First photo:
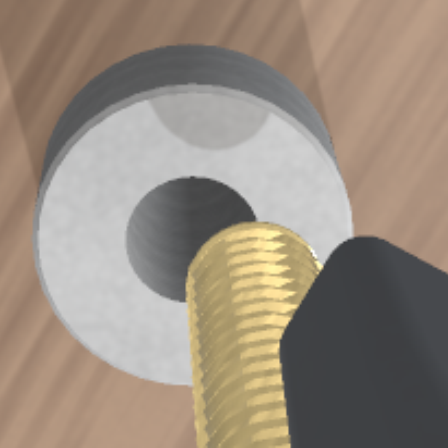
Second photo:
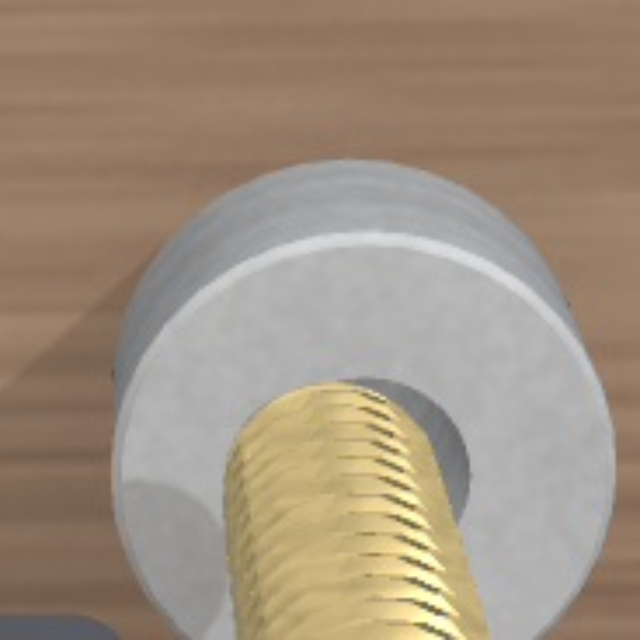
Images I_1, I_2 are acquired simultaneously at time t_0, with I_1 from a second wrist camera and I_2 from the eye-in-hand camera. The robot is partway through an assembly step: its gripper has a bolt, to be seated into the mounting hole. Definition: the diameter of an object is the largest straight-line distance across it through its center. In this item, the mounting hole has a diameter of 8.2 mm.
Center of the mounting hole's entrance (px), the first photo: (192, 240)
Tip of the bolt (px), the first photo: (255, 281)
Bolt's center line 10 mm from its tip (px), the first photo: (271, 383)
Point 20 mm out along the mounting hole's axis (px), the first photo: (203, 431)
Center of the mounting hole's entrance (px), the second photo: (364, 478)
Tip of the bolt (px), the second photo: (328, 481)
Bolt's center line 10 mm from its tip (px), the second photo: (359, 631)
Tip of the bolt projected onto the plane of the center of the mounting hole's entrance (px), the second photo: (317, 408)
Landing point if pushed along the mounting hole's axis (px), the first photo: (248, 237)
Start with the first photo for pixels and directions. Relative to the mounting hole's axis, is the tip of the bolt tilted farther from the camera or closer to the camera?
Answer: Closer
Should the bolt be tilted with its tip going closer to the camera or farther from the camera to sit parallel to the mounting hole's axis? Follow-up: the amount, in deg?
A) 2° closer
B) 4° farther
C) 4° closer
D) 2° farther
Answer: D
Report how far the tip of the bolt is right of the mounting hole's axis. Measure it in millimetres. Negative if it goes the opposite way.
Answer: 3
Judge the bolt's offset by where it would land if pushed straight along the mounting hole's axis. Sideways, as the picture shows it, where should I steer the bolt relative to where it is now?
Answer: Further left
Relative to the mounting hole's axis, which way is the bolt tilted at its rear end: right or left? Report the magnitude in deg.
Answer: Right, 1°
